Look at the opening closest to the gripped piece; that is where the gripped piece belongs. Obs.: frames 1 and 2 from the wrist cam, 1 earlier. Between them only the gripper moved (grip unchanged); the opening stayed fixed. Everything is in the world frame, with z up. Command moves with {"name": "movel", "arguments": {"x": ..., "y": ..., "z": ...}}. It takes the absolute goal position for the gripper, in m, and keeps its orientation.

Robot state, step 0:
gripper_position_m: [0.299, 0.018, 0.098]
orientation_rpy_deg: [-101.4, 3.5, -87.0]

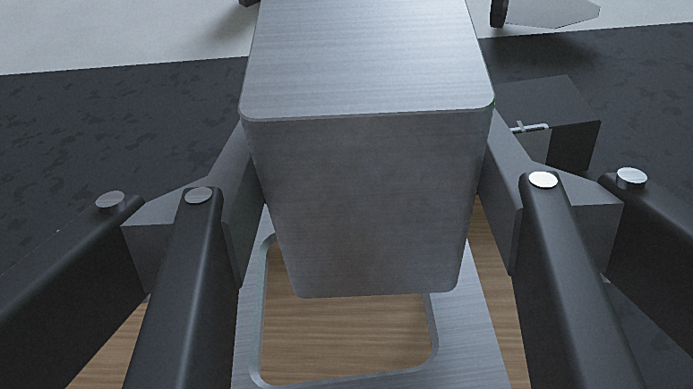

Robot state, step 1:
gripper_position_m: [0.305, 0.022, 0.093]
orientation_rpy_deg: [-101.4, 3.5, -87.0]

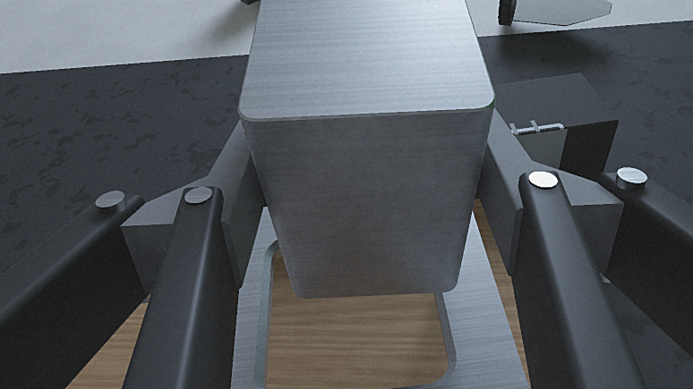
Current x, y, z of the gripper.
[0.305, 0.022, 0.093]
